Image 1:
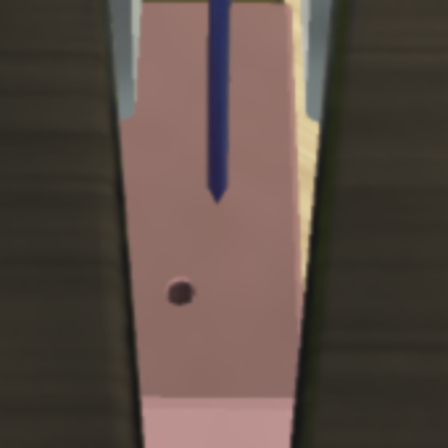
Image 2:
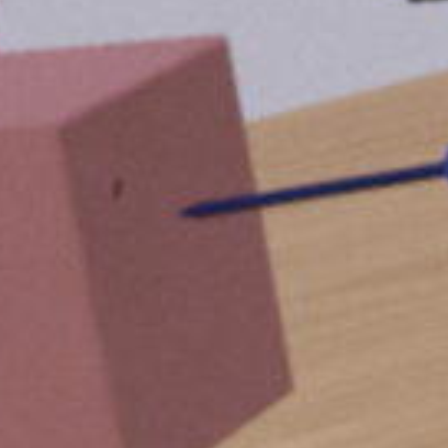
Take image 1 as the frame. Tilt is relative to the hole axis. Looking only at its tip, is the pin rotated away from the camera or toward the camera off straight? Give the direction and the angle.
Away from the camera, 6°
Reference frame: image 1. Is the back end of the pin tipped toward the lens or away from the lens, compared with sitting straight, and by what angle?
Toward the lens, 6°
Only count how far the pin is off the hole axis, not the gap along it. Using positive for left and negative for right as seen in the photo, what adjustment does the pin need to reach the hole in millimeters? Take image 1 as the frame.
+3 mm
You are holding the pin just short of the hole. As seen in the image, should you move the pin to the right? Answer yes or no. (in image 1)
No
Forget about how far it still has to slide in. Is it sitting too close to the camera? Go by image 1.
No
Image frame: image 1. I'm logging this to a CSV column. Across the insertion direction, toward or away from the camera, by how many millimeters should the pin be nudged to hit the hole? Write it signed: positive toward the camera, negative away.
2
